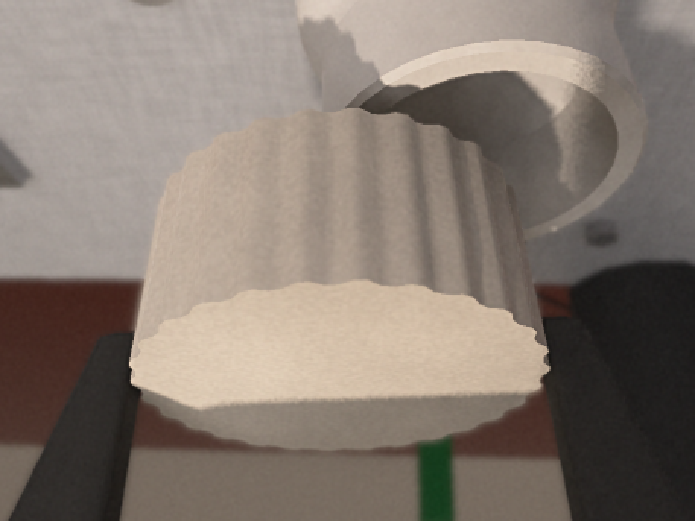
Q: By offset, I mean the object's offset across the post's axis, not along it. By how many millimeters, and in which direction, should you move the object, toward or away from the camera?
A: 2.4 mm toward the camera

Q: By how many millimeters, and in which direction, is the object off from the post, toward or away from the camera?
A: 2.4 mm away from the camera

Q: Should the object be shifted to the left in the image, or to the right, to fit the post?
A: It should be shifted to the right.

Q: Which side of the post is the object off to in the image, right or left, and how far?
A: Left, 21.6 mm

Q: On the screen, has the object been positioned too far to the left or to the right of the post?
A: It has been positioned too far to the left.
